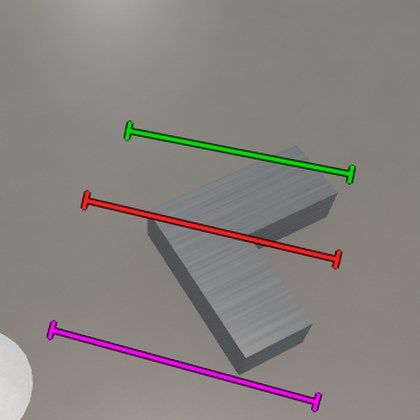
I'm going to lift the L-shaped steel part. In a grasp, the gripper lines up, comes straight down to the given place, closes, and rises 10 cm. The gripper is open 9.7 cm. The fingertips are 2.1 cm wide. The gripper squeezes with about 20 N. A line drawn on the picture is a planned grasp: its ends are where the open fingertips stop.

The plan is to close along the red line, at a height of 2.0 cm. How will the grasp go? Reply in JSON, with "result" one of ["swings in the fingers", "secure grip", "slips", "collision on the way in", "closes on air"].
{"result": "closes on air"}
